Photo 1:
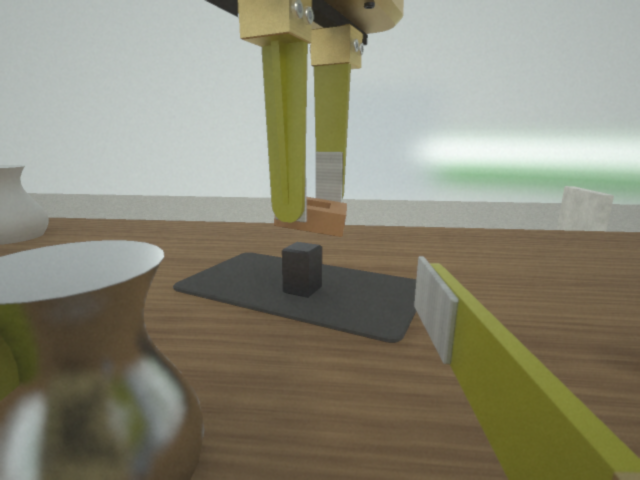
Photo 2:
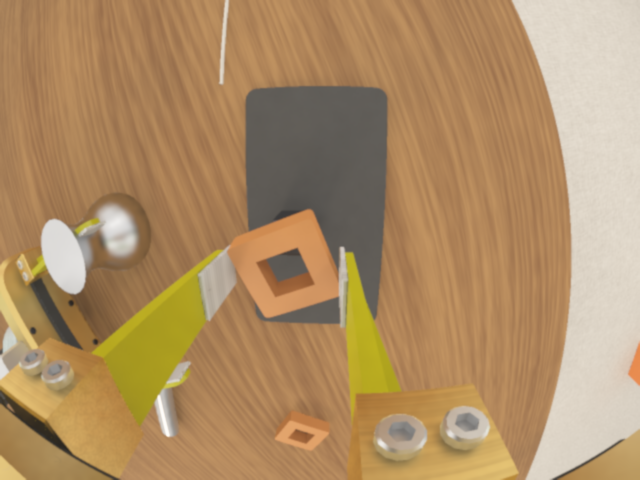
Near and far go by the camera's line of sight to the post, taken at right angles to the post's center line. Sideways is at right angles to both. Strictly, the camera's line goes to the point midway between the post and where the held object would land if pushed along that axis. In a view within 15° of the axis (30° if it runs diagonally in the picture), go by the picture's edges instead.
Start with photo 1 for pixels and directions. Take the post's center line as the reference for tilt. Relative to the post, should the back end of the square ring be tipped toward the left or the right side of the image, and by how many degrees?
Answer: Toward the left side, 8.5 degrees
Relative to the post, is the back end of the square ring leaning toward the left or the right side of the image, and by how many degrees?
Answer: Toward the right side, 8.5 degrees
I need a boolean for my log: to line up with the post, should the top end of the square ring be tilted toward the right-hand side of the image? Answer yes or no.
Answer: no
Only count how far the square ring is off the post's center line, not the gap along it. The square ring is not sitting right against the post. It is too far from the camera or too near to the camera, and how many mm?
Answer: Too near to the camera, by 1.6 mm.
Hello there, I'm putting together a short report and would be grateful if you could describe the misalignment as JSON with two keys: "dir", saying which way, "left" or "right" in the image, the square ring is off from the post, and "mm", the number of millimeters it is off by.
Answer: {"dir": "right", "mm": 4.6}
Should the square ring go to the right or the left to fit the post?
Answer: It should go to the left.
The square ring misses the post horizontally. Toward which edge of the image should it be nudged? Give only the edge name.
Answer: left
